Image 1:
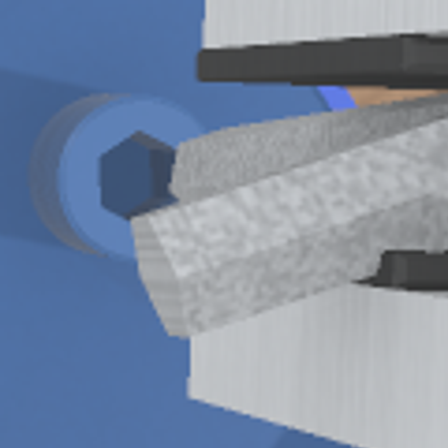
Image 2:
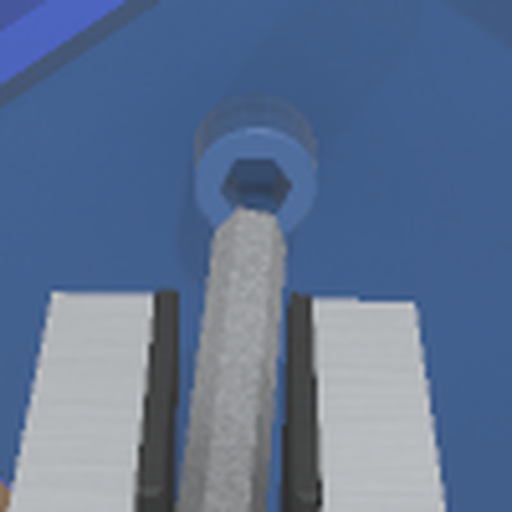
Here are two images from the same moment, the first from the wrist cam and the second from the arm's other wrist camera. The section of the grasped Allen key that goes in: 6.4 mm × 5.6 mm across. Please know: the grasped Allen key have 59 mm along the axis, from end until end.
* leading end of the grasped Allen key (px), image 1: (213, 176)
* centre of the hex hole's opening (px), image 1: (141, 179)
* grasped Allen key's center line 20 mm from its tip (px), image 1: (310, 166)
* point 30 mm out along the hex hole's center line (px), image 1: (290, 200)
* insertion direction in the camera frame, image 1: [-0.11, -0.06, 0.99]
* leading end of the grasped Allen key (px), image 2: (250, 236)
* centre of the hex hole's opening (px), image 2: (256, 188)
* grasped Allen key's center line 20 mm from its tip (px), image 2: (237, 358)
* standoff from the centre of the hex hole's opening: 0.012 m
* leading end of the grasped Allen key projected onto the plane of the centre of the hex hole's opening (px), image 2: (248, 177)
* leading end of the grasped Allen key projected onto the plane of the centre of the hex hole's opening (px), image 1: (157, 169)
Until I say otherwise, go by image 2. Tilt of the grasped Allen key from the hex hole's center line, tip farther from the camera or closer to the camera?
closer
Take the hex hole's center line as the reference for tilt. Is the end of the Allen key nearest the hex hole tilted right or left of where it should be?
right
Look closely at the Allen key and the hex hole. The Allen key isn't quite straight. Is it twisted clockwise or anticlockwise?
clockwise
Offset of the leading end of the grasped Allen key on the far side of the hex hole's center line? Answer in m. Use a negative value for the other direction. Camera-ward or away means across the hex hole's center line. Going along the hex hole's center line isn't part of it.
-0.001
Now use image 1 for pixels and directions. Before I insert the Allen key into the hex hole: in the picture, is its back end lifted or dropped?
Lifted
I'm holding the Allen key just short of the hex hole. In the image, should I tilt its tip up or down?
Up
